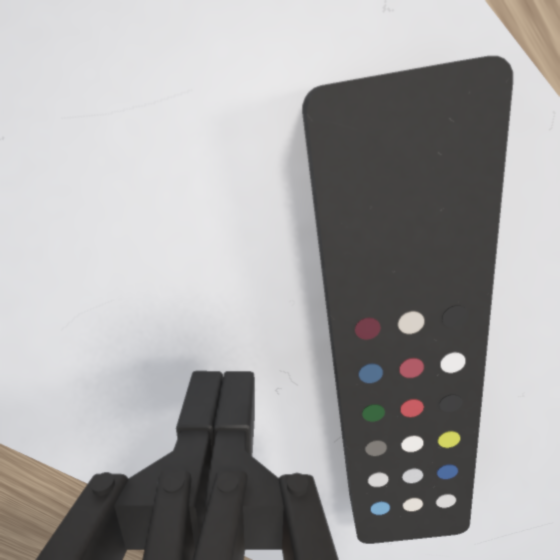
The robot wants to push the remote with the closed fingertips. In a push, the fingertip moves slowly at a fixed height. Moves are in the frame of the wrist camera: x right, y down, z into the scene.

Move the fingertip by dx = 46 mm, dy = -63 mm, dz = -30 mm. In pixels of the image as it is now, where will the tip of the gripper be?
[396, 168]

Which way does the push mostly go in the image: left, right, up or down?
up

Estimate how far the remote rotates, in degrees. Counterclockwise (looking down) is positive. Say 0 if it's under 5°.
-17
